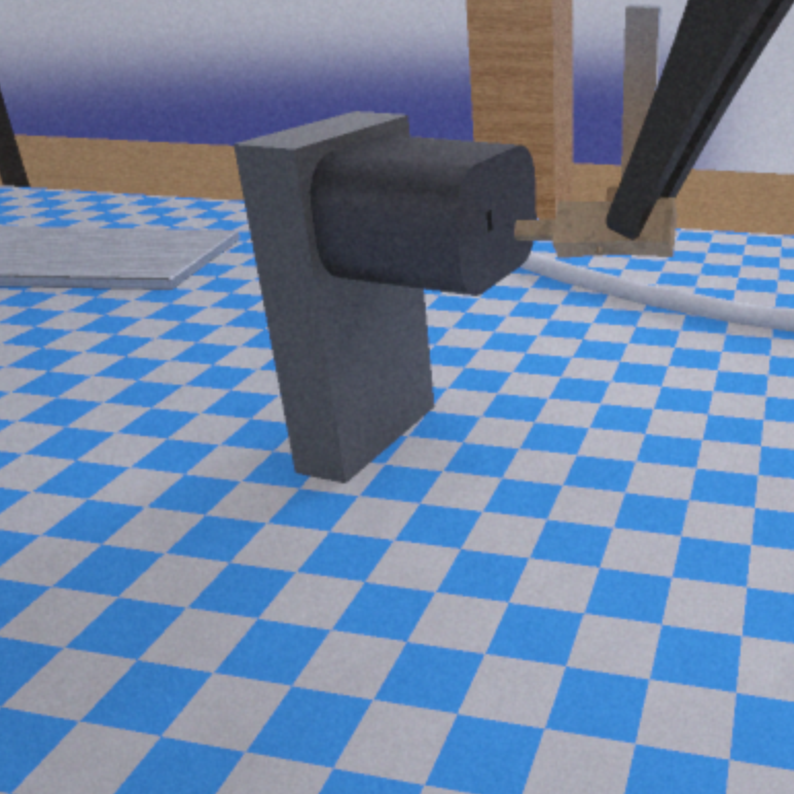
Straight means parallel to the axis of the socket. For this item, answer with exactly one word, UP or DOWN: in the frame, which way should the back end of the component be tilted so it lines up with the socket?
DOWN
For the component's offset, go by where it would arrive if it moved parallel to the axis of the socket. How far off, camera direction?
2.2 mm too far from the camera.
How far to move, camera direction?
2.2 mm toward the camera.
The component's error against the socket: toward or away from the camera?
Away
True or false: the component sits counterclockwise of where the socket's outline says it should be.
False.
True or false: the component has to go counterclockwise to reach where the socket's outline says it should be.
True.
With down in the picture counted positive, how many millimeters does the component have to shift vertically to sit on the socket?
-1.2 mm
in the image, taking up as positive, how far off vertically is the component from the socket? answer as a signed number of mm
-1.2 mm
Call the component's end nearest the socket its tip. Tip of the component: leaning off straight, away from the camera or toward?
Toward
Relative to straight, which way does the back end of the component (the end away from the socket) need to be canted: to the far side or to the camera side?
Camera side
